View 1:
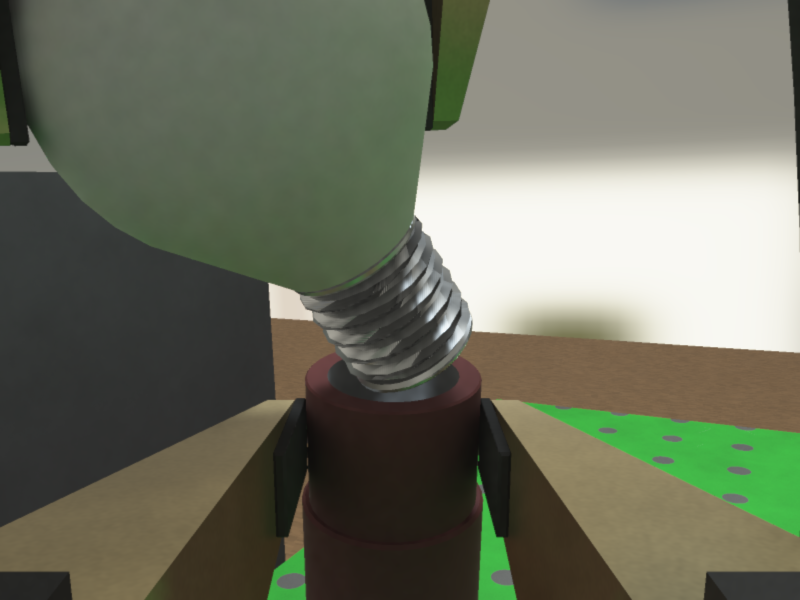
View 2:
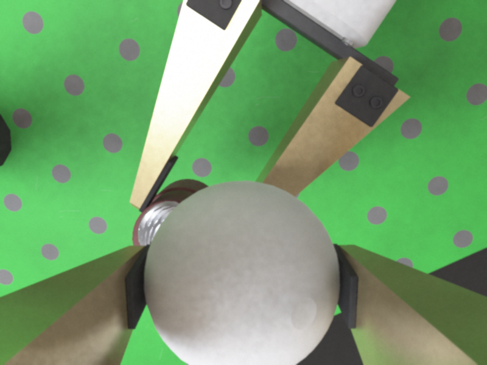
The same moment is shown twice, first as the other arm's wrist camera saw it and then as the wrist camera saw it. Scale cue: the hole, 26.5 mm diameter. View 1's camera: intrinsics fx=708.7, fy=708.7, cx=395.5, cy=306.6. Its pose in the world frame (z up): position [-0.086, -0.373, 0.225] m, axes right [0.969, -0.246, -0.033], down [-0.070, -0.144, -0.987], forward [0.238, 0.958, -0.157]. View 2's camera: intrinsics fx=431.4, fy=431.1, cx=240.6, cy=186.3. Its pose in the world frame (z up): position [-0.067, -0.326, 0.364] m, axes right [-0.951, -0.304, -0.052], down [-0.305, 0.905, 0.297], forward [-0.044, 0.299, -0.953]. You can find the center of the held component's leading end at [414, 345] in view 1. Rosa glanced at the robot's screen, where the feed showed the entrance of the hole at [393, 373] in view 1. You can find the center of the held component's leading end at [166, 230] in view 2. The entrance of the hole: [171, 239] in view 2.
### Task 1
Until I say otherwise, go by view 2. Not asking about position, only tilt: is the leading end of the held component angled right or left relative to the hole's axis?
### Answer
Left
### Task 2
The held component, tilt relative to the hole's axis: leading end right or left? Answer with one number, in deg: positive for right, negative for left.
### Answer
-33
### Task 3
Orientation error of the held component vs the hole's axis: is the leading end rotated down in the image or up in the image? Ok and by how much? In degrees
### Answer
Up, 1°
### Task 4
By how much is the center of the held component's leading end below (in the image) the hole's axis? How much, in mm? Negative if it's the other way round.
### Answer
-6
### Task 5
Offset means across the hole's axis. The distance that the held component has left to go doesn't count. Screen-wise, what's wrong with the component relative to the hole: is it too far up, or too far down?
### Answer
It's too far up on the screen.
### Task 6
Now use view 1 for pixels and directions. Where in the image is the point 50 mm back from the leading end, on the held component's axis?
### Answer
[270, 122]
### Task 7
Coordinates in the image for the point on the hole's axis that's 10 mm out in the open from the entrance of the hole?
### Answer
[393, 326]
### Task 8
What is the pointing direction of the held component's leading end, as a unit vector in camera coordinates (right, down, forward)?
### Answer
[0.46, 0.72, 0.51]
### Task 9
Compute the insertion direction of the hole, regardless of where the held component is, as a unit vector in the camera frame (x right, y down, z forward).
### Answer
[-0.01, 0.95, 0.30]
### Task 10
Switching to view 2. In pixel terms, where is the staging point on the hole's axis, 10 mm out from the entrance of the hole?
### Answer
[167, 245]
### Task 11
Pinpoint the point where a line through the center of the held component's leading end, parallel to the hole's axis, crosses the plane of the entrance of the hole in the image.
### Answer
[169, 226]
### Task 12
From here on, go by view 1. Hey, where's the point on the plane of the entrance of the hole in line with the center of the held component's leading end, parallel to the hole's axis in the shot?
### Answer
[414, 383]
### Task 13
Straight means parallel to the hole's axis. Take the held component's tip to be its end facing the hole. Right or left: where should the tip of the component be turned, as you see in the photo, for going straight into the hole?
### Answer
left
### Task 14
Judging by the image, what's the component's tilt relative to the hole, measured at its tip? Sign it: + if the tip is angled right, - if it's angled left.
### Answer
28°
